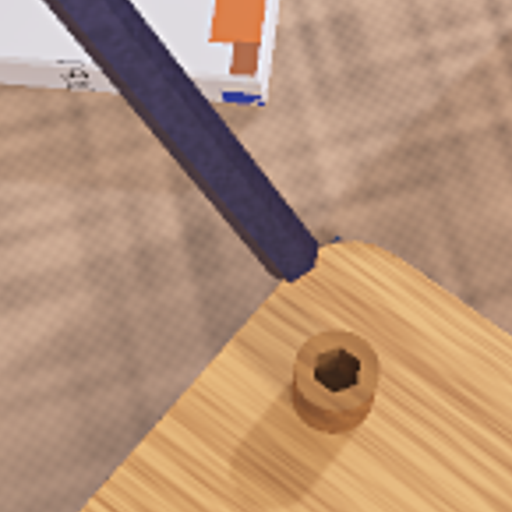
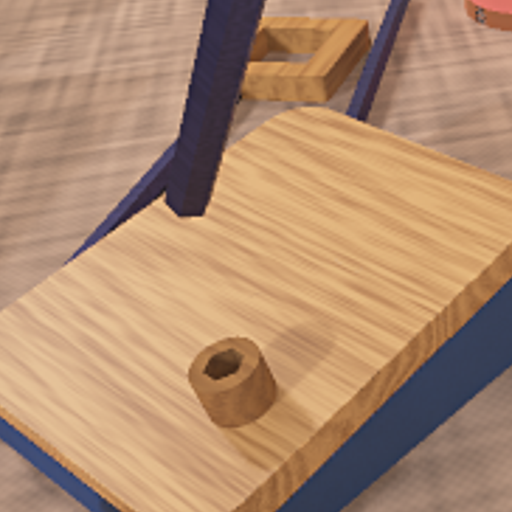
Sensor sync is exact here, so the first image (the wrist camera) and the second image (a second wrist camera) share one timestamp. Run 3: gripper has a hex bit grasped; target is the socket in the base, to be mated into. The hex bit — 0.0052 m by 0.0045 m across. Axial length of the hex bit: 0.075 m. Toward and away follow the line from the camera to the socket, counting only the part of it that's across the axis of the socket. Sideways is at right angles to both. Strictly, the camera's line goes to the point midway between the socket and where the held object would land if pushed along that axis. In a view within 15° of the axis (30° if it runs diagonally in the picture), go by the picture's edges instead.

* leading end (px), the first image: (297, 262)
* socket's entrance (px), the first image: (337, 369)
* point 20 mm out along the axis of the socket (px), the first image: (350, 292)
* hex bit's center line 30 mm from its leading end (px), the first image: (110, 30)
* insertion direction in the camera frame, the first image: [-0.12, 0.50, 0.86]
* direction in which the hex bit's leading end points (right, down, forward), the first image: [0.42, 0.64, 0.64]
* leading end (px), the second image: (187, 201)
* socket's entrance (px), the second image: (223, 364)
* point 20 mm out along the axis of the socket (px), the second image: (165, 254)
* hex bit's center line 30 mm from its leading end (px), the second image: (226, 44)
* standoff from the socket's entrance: 27.2 mm
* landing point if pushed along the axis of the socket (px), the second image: (264, 356)
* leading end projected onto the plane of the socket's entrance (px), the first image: (287, 373)
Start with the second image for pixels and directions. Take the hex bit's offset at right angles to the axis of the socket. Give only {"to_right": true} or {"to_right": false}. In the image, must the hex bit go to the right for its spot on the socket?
{"to_right": false}
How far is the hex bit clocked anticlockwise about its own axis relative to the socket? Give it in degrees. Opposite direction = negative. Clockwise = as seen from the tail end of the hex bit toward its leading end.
1
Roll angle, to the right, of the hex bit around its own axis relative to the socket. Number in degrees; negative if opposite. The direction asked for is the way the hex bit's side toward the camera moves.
1
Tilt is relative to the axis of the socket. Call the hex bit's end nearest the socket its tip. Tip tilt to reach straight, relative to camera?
31° toward the camera.
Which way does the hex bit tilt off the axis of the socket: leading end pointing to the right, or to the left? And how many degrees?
left, 18°
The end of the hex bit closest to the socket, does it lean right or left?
It leans left.
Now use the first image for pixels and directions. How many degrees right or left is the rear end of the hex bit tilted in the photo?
33° left.
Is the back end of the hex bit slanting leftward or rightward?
It slants leftward.
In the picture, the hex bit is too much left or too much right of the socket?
Too much left
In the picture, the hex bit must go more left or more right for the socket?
More right
